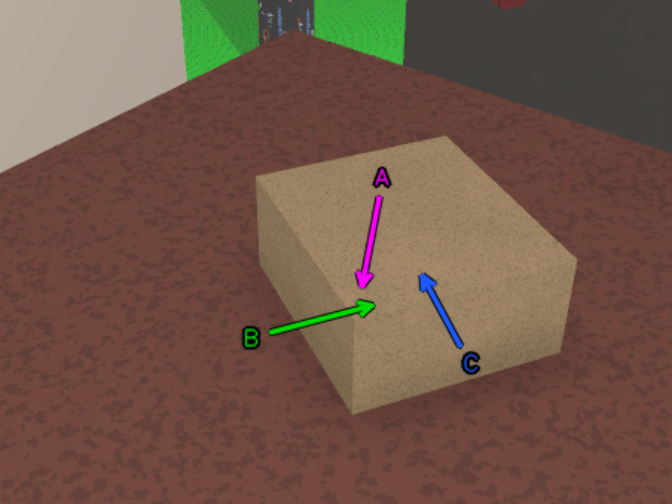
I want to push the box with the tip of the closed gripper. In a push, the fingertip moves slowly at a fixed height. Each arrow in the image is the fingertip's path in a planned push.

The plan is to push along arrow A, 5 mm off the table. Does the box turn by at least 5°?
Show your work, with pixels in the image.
The push goes from (379, 197) to (362, 285).
In the image, it goes mostly down.
The center of mass is at (403, 261). Projected to the push's height, it's at (401, 298).
The push's line passes left of the center of mass.
Pushing down, left of the center of mass, turns it counterclockwise.
Answer: Yes.
